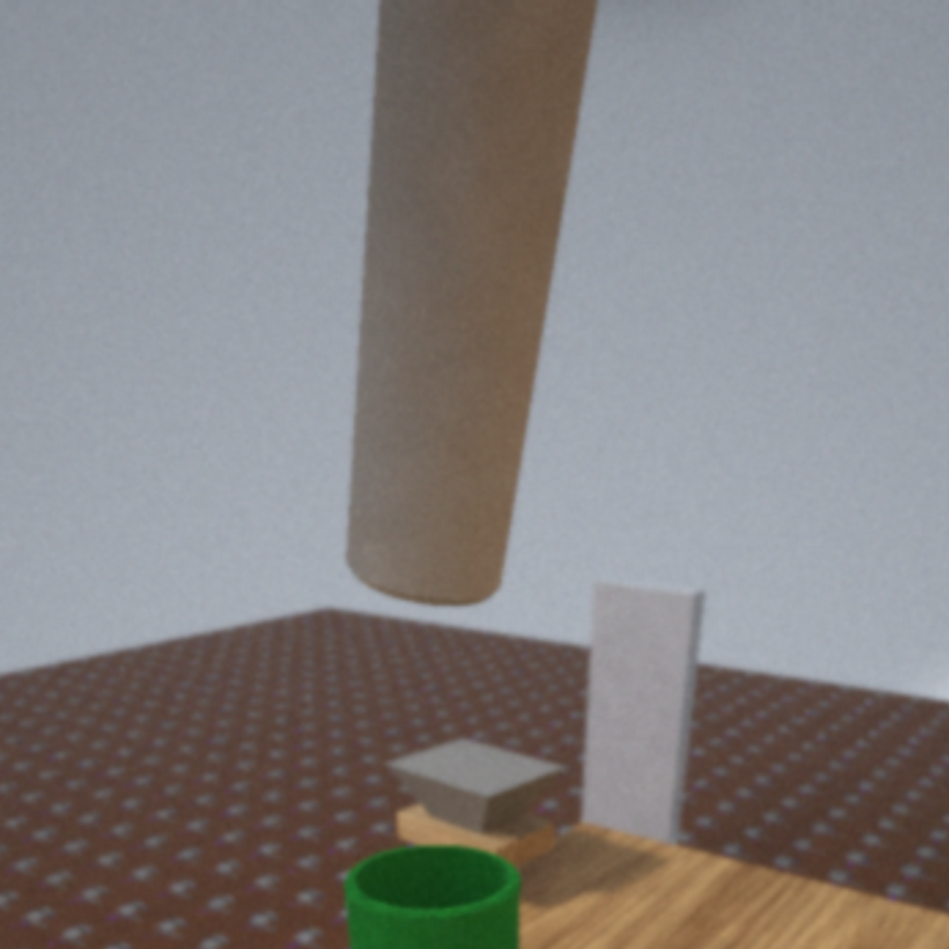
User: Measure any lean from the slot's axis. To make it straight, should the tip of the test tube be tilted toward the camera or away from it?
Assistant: The tip should be tilted 11° toward the camera.

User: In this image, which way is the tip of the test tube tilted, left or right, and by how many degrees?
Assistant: Left, 9 degrees

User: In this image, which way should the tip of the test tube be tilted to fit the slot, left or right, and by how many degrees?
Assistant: Right, 9 degrees

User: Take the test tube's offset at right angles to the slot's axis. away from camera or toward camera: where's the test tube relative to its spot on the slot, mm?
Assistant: away from camera, 11 mm

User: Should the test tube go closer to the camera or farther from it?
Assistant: Closer
